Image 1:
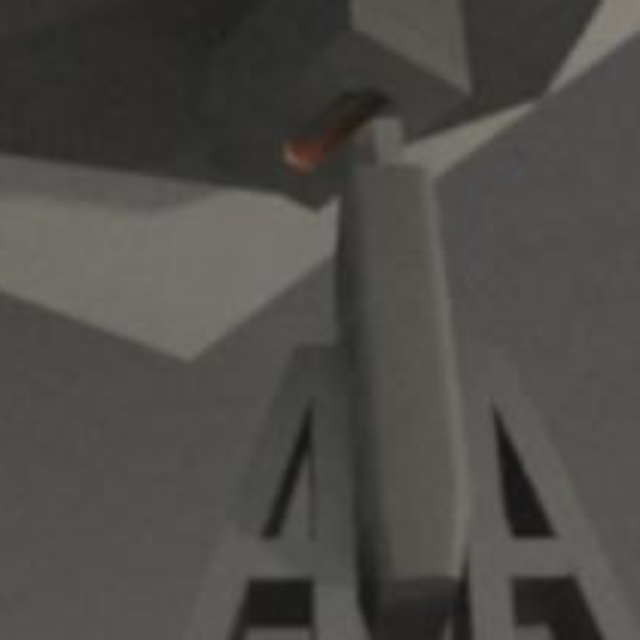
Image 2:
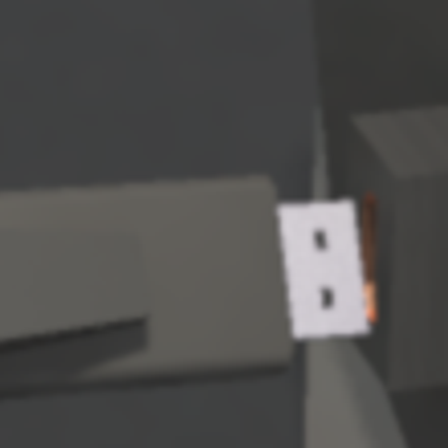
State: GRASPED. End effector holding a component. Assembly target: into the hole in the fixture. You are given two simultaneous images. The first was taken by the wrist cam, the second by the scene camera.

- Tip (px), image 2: [355, 270]
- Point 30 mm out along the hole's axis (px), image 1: [340, 371]
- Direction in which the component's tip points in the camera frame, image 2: [0.93, -0.04, 0.35]
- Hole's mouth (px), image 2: [368, 253]

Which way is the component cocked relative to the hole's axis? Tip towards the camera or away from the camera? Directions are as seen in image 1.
Away

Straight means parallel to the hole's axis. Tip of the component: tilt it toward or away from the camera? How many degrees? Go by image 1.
Toward, 2°
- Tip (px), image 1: [373, 163]
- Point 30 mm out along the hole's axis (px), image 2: [98, 285]
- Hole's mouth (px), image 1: [333, 126]
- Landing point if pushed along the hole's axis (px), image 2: [382, 267]
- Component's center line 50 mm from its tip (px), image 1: [412, 605]
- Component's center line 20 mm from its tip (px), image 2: [175, 283]

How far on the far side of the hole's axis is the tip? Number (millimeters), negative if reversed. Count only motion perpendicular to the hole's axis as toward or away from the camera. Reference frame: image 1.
2.7

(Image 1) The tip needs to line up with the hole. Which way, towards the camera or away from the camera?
Towards

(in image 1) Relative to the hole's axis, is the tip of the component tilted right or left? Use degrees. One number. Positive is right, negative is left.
-2
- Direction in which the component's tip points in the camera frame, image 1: [-0.03, -0.87, 0.50]
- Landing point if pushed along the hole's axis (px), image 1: [372, 141]

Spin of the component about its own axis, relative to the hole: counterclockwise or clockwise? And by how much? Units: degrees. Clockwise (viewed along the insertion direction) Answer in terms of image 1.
Counterclockwise, 37°

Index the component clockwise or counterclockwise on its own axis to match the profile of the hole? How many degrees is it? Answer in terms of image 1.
Clockwise, 37°

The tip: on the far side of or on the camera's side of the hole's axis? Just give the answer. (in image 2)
Camera's side

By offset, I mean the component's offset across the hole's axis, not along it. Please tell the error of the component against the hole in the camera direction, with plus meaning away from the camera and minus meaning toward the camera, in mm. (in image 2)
-4.6 mm
